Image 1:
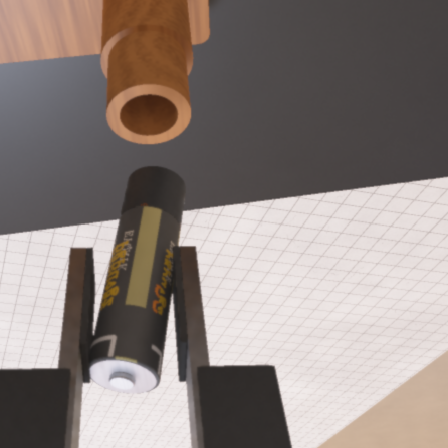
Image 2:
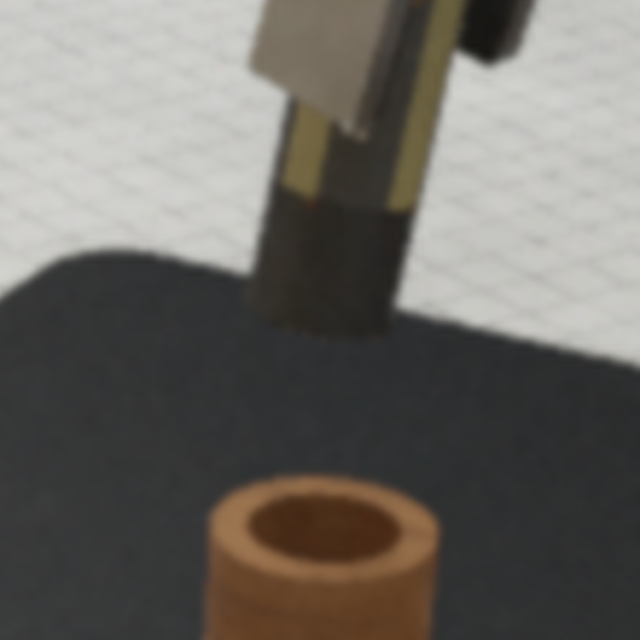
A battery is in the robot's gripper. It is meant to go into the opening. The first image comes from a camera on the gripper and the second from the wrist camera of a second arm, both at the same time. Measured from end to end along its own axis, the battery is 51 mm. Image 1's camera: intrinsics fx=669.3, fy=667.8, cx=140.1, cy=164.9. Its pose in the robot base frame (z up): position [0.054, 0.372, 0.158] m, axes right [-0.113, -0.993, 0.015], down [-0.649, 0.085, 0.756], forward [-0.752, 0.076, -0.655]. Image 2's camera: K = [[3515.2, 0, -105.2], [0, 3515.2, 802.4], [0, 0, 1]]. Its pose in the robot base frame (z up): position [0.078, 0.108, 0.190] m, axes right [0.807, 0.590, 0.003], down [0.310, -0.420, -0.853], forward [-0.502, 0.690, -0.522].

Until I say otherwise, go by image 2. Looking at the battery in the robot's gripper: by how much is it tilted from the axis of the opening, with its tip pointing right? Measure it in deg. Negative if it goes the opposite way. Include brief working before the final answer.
Tip at (317, 316)
10 mm back along its center line: (339, 215)
If it were straight, that would be at (324, 217)
The difference has a component of 15.0 px right
At about 10.78 px/mm, that's 15.0 / 10.78 = 1.4 mm
Its back end leans asin(1.4 / 10) = 8° that way, so its tip points left
Answer: -8

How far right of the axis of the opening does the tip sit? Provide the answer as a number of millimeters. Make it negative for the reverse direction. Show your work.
Tip at (317, 316), opening at (324, 527)
Gap along the axis ≈ 22.3 mm
Pushed straight in, it lands at (302, 527)
Its miss has a component of 22.1 px left
Scale that way ≈ 10.27 px/mm
Offset = 22.1 / 10.27 = 2.2 mm
Answer: -2.2

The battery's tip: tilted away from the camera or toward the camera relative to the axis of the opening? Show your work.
If it were straight, the battery would be seen about 67° from end-on
It's seen about 72° from end-on
Its back end leans 72 - 67 = 5° away from the camera, so its tip points toward the camera
Answer: toward
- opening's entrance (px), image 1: (148, 115)
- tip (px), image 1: (156, 185)
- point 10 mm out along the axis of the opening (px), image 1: (149, 143)
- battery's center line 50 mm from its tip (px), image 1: (122, 377)
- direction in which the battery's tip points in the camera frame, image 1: [0.15, -0.71, 0.69]
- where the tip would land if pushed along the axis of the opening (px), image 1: (154, 120)

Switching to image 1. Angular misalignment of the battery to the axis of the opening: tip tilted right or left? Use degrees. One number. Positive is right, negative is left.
9

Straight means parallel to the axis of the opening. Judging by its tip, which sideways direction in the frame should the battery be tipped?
Left

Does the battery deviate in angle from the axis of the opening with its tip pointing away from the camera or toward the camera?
away

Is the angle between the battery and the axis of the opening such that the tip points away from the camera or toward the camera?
away
